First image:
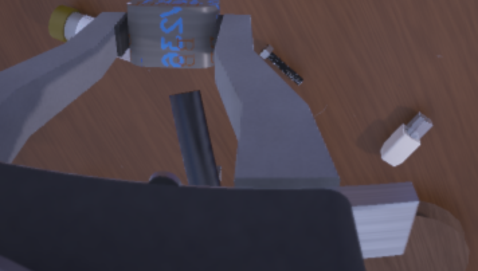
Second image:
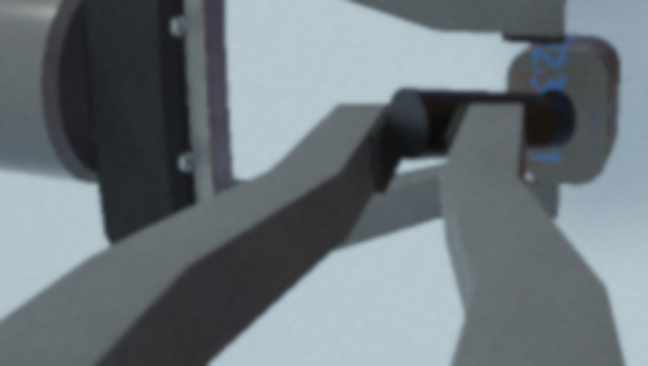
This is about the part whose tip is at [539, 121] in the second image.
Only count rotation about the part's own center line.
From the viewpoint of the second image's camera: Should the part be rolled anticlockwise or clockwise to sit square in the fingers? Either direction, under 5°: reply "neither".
clockwise
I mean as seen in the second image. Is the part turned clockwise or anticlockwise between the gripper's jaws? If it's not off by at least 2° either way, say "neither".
anticlockwise
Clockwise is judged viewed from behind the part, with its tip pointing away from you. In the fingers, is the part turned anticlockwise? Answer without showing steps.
yes
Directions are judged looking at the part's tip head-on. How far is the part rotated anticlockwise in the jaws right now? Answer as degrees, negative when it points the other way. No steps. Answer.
-9.9
